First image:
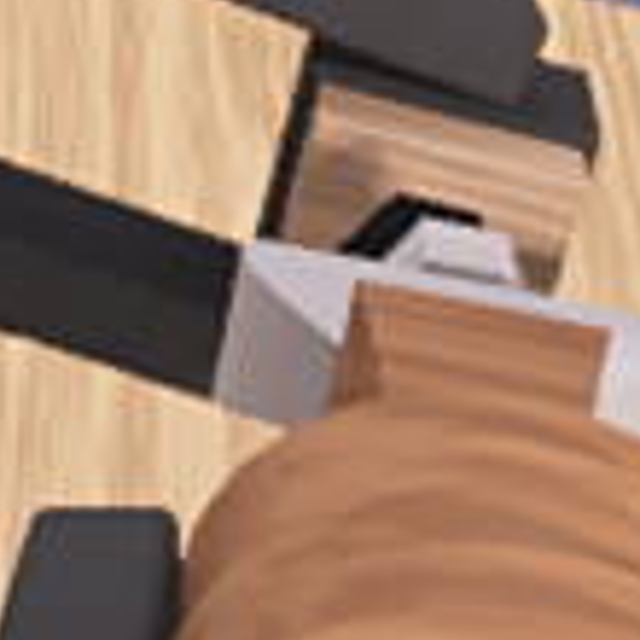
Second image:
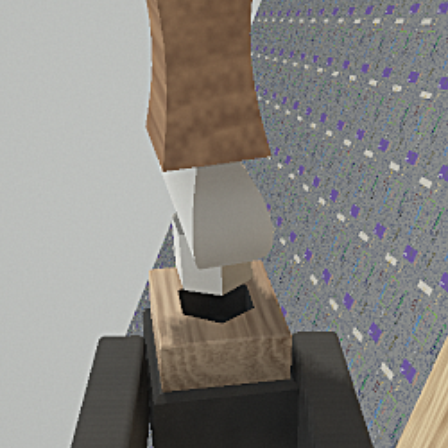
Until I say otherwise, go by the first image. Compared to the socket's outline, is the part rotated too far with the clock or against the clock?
against

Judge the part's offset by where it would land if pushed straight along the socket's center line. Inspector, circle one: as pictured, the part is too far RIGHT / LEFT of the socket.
Right

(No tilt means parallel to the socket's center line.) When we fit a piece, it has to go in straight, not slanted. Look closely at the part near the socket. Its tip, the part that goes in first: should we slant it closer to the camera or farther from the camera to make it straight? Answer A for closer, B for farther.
A

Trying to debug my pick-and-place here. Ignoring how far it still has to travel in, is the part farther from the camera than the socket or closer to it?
Farther

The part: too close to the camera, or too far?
Too far
